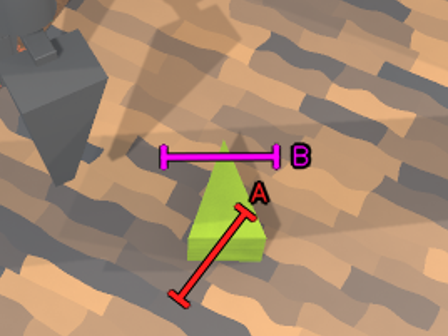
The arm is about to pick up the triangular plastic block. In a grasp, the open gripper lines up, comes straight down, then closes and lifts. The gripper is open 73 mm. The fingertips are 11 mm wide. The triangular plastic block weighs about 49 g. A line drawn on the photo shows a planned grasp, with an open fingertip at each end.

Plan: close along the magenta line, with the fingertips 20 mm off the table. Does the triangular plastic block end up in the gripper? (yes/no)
yes
